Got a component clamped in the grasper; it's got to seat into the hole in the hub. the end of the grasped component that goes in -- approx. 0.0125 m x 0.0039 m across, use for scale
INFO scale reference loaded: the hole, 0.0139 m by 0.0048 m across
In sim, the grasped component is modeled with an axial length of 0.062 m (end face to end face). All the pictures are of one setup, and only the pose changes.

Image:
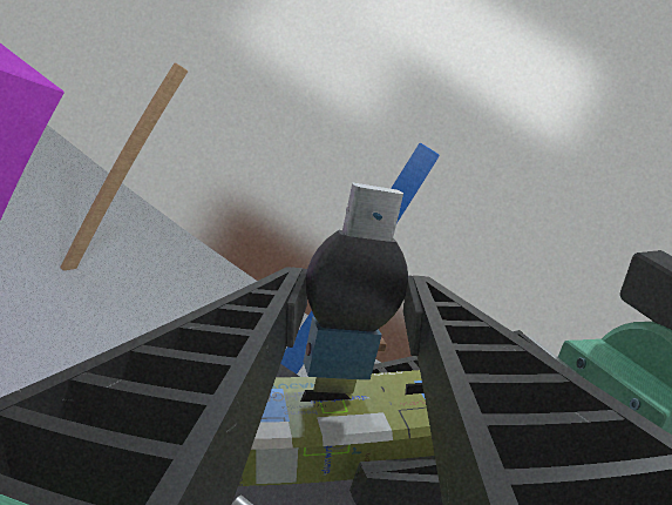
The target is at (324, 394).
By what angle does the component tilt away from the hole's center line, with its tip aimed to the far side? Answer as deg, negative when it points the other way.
-3
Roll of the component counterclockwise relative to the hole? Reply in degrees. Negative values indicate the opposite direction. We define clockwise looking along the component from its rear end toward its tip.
0
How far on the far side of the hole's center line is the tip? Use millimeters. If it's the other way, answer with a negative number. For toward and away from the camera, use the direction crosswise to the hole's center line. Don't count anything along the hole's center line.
2.0
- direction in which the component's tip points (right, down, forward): [-0.19, 0.97, 0.17]

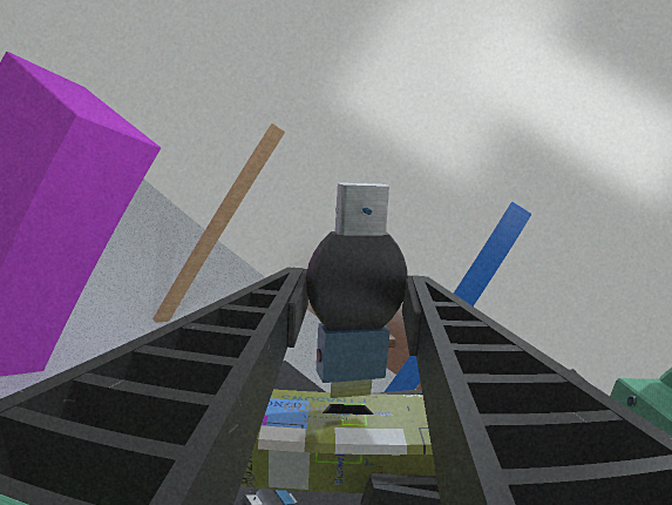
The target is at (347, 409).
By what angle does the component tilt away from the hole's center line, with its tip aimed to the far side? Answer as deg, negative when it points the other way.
0
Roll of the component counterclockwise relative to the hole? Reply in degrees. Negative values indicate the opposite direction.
14
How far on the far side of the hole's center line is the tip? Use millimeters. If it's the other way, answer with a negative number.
-0.4
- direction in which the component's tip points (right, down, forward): [-0.06, 0.99, 0.11]

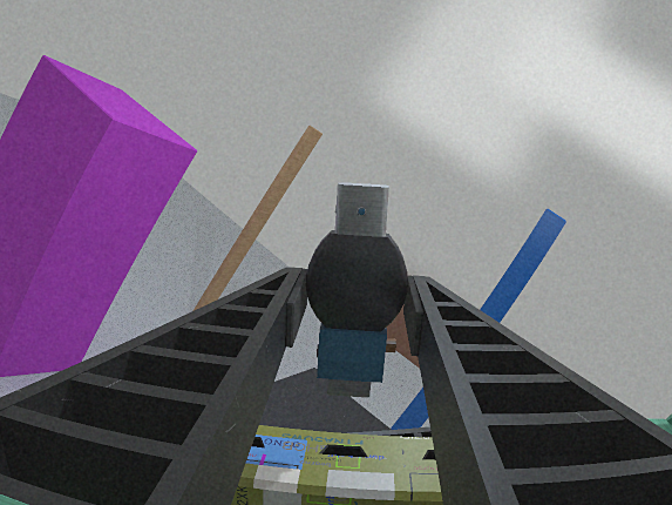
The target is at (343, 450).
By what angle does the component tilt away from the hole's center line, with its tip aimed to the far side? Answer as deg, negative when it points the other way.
0
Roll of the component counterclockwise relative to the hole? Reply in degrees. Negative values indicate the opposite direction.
0
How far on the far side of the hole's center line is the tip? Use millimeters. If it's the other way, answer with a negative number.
0.0
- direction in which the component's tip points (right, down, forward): [-0.05, 0.99, 0.12]

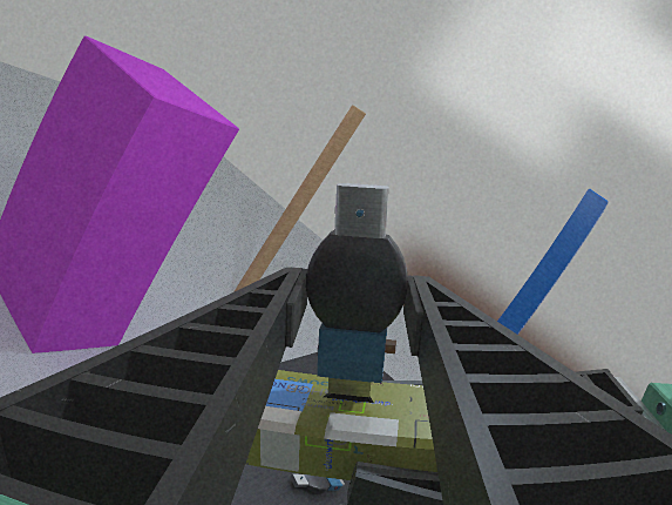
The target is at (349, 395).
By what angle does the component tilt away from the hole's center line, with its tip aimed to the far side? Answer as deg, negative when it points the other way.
0
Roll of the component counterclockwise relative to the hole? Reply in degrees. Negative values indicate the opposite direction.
0
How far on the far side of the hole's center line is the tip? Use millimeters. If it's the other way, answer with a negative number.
-0.4
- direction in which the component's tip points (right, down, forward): [-0.05, 0.99, 0.15]

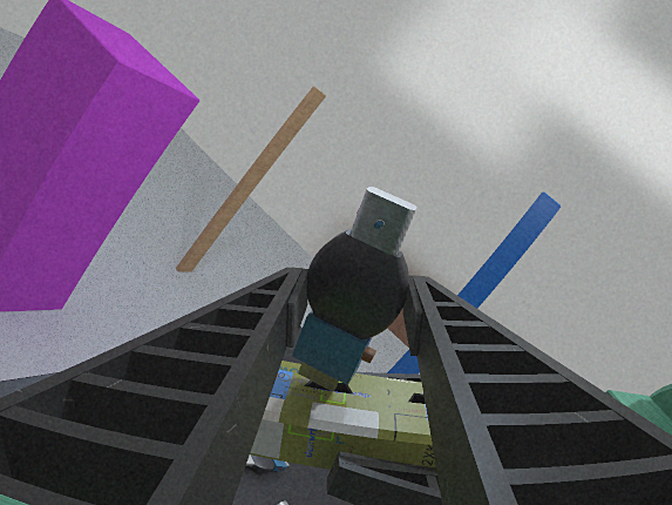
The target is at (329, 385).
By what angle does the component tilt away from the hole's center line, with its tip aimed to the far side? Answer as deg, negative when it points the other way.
6
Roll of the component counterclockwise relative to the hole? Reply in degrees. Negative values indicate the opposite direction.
-15
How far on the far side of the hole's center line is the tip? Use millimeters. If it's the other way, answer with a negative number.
-0.3
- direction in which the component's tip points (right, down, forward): [-0.32, 0.90, 0.30]

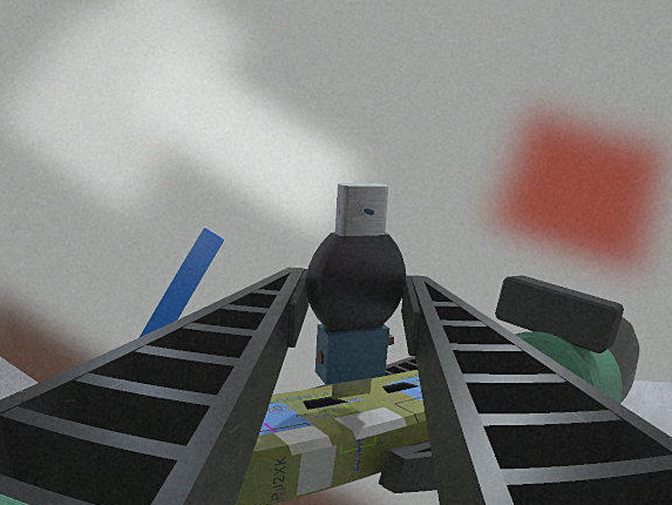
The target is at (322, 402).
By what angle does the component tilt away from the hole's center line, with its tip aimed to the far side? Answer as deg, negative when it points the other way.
7
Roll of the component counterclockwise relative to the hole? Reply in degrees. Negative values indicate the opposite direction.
-14
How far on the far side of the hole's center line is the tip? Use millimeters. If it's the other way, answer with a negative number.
-0.1
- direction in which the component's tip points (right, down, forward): [-0.05, 0.99, 0.12]

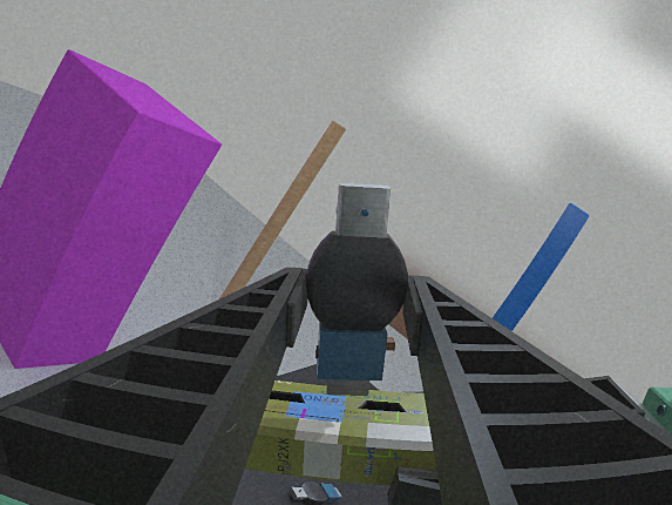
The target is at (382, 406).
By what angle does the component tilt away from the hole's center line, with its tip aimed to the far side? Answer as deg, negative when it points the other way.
1
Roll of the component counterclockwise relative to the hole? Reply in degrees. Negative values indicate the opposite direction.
9
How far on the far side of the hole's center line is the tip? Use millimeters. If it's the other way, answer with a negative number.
-8.9
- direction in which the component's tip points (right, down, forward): [-0.07, 0.99, 0.14]

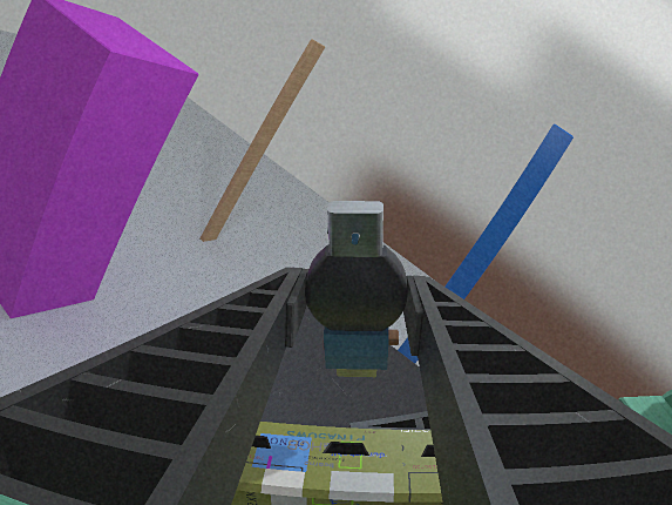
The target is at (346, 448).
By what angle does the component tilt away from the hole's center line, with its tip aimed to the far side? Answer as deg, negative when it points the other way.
13
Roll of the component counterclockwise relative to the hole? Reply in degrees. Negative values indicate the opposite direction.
0
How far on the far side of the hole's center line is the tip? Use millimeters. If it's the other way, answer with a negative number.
10.2
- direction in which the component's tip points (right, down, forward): [0.04, 0.87, 0.50]
